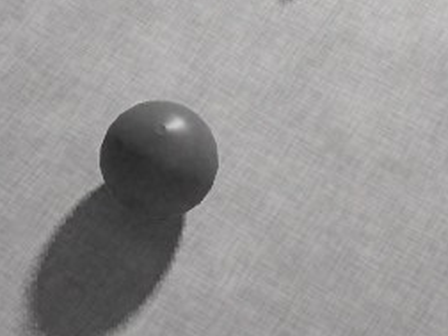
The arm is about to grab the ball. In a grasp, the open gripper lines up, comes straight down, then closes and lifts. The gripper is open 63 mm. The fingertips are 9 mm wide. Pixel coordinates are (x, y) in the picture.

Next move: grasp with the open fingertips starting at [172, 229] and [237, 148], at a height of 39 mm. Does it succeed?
No.
